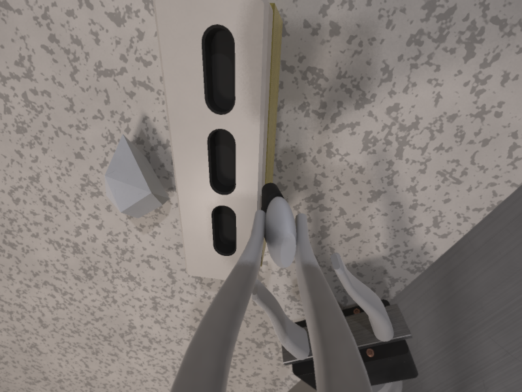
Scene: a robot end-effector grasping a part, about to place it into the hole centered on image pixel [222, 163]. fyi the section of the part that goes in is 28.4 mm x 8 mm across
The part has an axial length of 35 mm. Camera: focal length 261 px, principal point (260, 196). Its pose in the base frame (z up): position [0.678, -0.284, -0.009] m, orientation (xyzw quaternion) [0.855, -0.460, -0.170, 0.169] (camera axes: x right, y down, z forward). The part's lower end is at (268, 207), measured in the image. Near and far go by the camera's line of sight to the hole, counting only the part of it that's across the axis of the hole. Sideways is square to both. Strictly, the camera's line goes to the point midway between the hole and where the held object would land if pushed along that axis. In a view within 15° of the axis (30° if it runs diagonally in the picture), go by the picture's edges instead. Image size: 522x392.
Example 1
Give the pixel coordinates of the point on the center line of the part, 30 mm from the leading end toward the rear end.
(284, 243)
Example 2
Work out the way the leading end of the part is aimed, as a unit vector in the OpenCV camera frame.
[-0.20, -0.45, 0.87]
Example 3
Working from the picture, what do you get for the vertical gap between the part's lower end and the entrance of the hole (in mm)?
3.3 mm
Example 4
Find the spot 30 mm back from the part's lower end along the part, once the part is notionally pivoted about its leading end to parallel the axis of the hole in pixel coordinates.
(260, 243)
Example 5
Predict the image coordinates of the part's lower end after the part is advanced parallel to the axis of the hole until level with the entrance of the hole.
(269, 204)
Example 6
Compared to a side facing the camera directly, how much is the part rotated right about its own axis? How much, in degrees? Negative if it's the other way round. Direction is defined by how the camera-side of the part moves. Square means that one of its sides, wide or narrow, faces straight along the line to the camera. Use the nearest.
+23.3
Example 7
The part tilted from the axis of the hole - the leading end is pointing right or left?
Left
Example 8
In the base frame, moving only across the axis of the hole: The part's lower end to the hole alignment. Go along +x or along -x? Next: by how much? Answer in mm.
+x, 5.3 mm
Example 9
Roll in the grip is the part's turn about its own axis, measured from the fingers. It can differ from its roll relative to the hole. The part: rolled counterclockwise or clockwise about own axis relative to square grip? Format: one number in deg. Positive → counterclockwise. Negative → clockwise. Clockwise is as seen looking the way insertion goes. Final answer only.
+0.7
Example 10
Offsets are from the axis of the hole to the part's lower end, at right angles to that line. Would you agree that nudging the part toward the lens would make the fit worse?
No
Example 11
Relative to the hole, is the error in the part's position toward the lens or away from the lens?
Away from the lens
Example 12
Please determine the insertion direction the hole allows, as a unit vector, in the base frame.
[0.00, 0.00, -1.00]
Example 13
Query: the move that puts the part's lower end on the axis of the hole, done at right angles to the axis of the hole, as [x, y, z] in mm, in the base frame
[5.3, 31.0, 0.0]
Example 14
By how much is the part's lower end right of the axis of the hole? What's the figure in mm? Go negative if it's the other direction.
+29.9
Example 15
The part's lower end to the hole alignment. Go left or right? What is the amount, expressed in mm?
Left, 29.9 mm
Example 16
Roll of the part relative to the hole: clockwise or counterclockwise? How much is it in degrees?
Counterclockwise, 0.7 degrees
